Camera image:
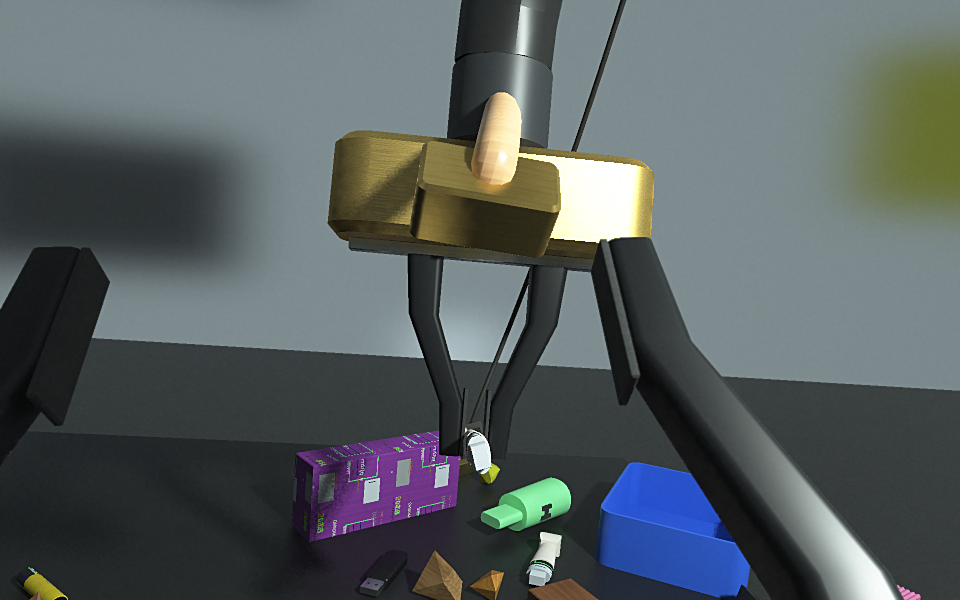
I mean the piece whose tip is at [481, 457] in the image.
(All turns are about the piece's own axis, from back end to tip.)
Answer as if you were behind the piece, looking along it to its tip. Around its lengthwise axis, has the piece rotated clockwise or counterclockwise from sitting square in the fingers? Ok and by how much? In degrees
18° clockwise
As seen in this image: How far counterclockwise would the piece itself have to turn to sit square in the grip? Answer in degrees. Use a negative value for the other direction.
-18
